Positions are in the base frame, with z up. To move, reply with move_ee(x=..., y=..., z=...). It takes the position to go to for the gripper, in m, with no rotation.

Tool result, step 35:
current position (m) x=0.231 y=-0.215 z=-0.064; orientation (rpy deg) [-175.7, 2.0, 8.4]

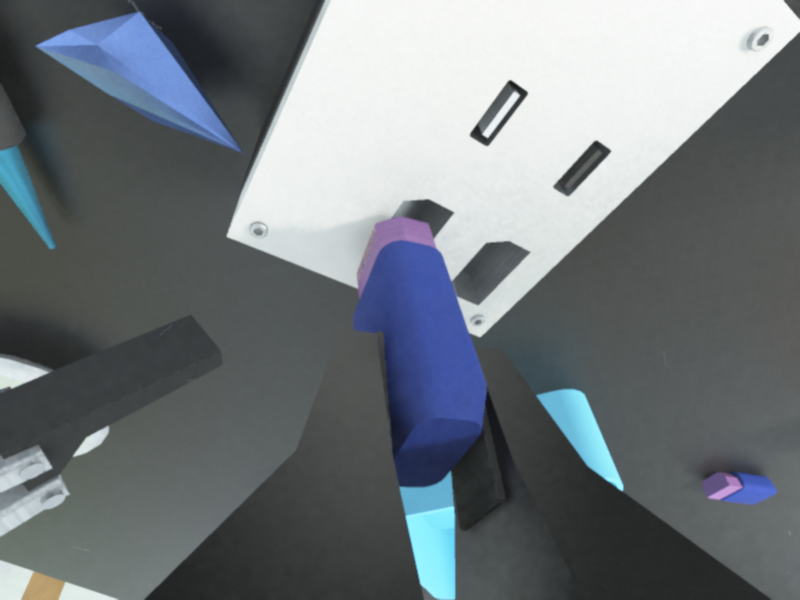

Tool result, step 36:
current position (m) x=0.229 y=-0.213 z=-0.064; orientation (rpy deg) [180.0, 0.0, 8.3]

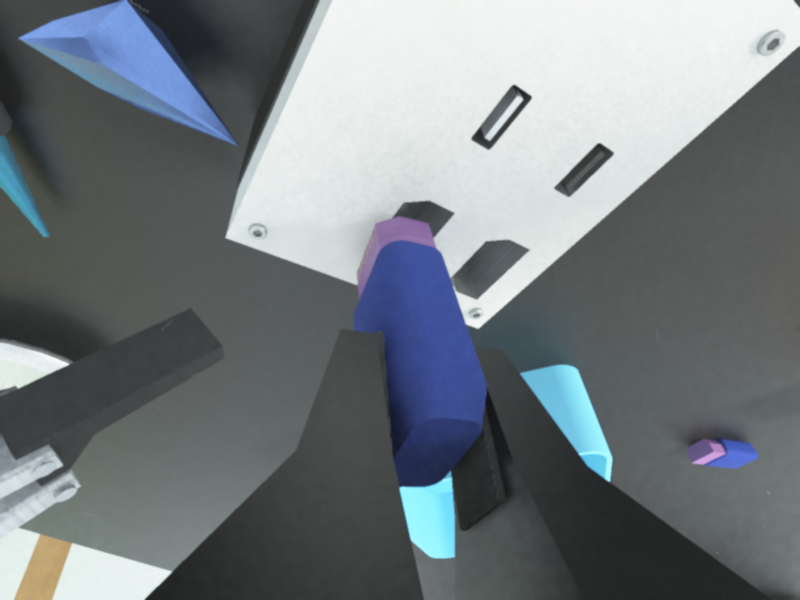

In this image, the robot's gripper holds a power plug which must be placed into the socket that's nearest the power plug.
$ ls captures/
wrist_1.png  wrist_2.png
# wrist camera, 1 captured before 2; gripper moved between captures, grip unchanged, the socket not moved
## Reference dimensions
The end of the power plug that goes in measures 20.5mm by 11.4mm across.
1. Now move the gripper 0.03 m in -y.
move_ee(x=0.229, y=-0.243, z=-0.064)

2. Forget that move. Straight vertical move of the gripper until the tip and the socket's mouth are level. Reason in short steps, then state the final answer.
Now at x=0.229 y=-0.213 z=-0.064
Move by x=0.000 y=0.000 z=-0.003
x: 0.229 + 0.000 = 0.229
y: -0.213 + 0.000 = -0.213
z: -0.064 - 0.003 = -0.067
=> move_ee(x=0.229, y=-0.213, z=-0.067)

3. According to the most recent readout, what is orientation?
[180.0, 0.0, 8.3]
